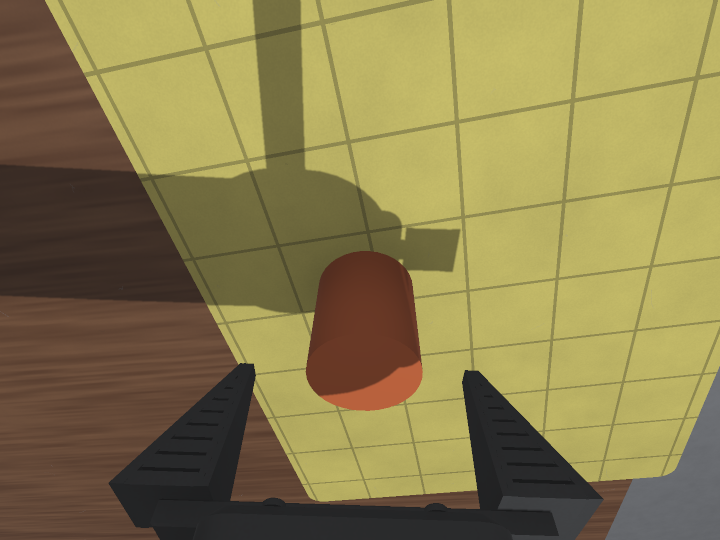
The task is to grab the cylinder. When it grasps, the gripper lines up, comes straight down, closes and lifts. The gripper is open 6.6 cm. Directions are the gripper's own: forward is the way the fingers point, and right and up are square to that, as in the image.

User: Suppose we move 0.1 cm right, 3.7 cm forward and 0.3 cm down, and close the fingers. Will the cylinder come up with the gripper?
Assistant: No.

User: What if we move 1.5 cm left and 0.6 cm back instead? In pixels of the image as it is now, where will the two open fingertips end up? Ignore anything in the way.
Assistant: (201, 383) and (416, 389)
